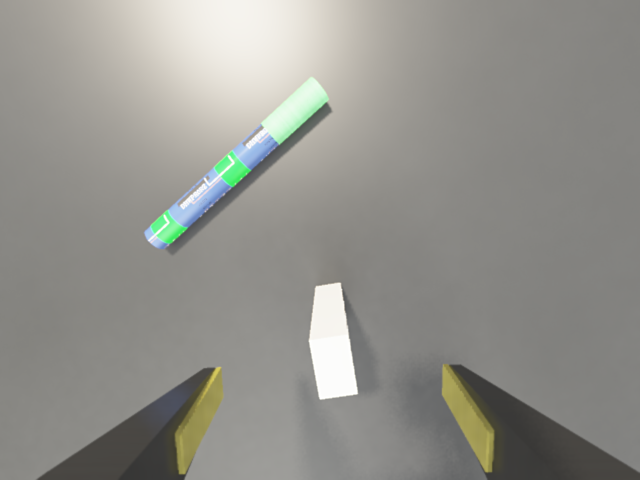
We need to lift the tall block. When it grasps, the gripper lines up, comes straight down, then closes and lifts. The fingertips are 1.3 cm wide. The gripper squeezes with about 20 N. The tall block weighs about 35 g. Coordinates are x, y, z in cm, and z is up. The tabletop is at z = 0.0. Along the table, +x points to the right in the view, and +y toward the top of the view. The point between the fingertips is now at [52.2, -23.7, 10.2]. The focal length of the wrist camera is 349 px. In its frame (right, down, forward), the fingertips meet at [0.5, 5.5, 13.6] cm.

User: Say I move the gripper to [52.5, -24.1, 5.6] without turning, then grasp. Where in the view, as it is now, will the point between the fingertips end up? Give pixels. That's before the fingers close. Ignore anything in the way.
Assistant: [336, 341]

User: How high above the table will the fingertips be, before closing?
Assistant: 5.6 cm

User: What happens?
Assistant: It's held firmly, and lifts cleanly.
